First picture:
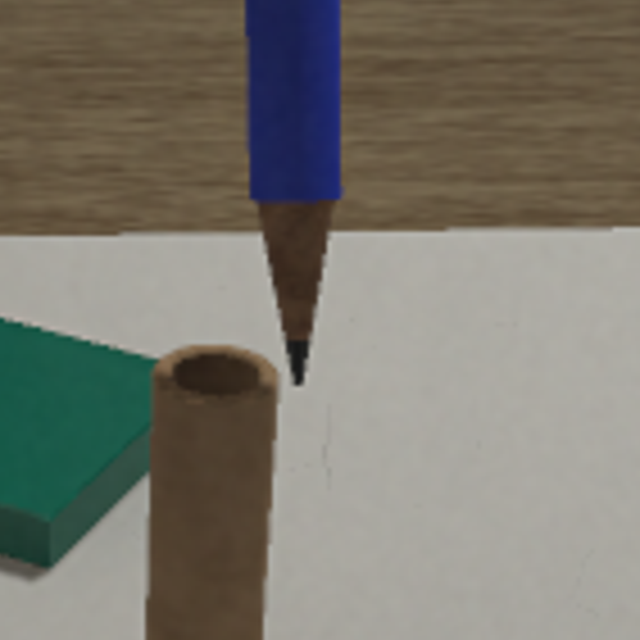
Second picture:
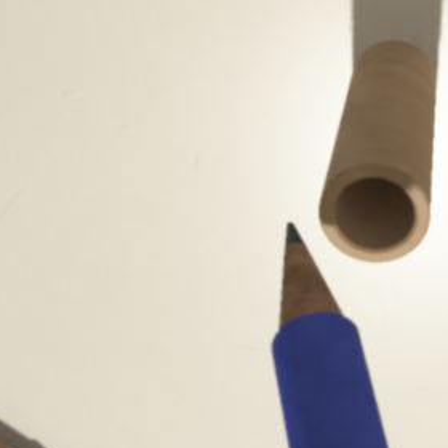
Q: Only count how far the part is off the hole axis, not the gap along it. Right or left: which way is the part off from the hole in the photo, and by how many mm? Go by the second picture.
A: Left, 12.5 mm

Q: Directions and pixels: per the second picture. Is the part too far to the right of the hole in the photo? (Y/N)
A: N

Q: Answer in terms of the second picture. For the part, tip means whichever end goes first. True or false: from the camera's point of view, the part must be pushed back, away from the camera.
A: False

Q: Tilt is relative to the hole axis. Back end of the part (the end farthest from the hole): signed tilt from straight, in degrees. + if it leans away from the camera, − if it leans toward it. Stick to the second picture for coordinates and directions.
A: 12°

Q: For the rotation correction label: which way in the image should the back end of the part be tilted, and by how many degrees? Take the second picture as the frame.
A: Left, 18°

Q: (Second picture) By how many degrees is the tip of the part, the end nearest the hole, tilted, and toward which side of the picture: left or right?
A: 18° to the left

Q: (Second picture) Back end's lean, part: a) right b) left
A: a
